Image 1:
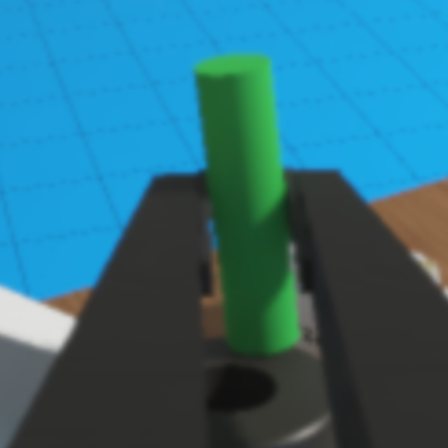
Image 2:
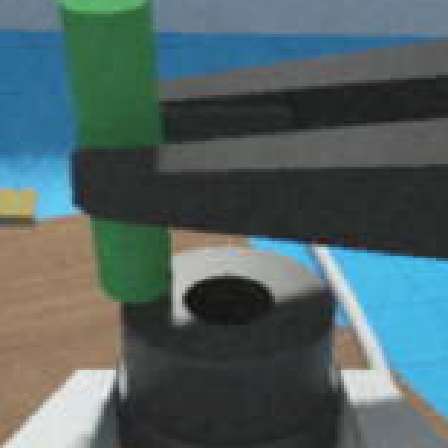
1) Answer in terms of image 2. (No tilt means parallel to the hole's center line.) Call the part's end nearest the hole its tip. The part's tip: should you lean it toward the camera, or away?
toward
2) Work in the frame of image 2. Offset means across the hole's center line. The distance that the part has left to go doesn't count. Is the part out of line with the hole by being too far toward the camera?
No
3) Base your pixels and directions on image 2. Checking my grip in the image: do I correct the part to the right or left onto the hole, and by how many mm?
Right, 10 mm
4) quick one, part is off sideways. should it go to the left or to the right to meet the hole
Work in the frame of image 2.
to the right
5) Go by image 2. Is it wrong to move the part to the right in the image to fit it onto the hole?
No
